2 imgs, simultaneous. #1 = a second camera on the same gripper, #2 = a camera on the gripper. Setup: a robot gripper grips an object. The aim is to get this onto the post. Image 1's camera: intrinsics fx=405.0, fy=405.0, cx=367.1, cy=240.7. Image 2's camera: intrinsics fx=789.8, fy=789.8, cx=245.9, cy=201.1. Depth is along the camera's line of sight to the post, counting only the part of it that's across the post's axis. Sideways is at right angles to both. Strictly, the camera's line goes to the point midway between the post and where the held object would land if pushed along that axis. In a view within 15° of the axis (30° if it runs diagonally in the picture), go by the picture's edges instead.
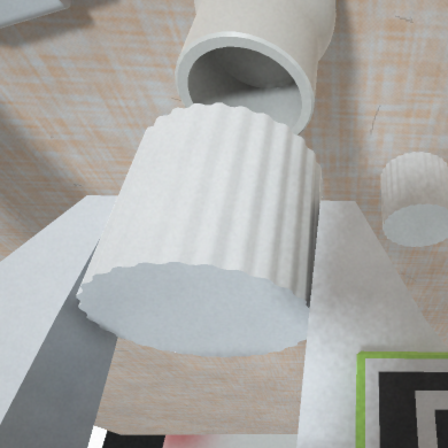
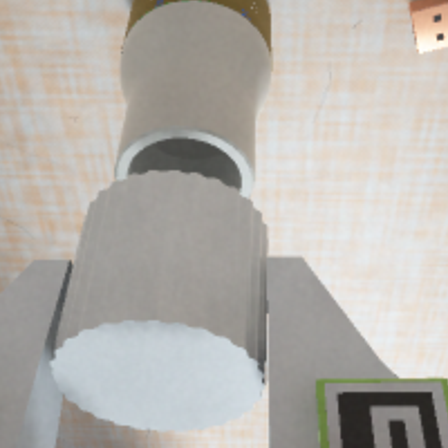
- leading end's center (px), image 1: (235, 176)
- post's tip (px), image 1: (246, 98)
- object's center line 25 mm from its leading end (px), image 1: (209, 299)
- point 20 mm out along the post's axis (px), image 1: (228, 174)
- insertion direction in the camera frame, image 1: [-0.01, -0.84, 0.55]
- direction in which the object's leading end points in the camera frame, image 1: [-0.03, -0.82, 0.57]
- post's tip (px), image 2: (184, 181)
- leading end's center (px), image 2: (176, 235)
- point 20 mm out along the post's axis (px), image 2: (176, 262)
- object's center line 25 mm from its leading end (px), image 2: (160, 362)
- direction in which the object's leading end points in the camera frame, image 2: [0.03, -0.73, 0.68]
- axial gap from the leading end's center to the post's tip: 17.1 mm
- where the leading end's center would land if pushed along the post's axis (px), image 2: (183, 167)
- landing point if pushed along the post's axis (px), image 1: (249, 113)

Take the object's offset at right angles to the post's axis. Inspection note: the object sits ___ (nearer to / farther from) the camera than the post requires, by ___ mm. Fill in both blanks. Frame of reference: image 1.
Farther from, 3.5 mm

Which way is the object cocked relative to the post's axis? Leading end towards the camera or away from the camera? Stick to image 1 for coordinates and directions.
away

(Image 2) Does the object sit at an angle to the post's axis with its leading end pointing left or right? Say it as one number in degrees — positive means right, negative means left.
1
